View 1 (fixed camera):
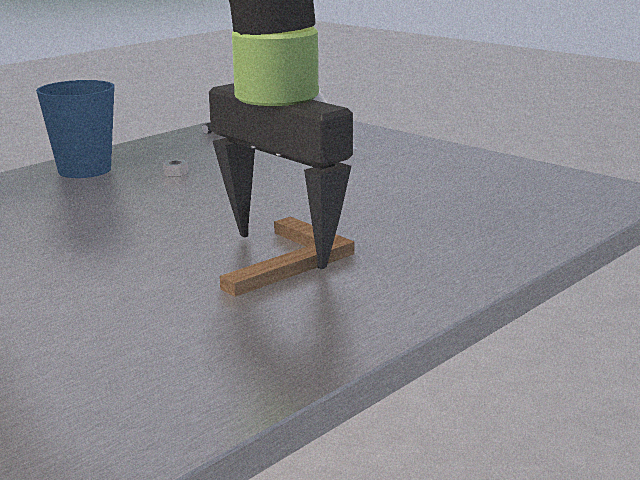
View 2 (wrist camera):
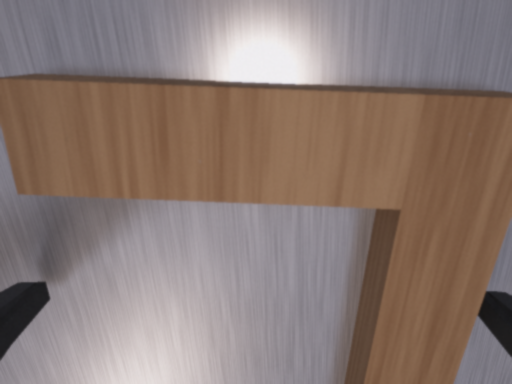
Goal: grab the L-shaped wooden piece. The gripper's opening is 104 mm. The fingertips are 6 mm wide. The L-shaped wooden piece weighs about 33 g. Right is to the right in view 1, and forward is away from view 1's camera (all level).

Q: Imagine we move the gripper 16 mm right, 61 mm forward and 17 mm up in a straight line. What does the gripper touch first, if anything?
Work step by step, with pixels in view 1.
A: Path of the gripper's tip: (281, 251) to (299, 212)
Height above the table: 3 mm to 19 mm
After 10 mm, a finger hits the L-shaped wooden piece at (324, 252).
Answer: The L-shaped wooden piece
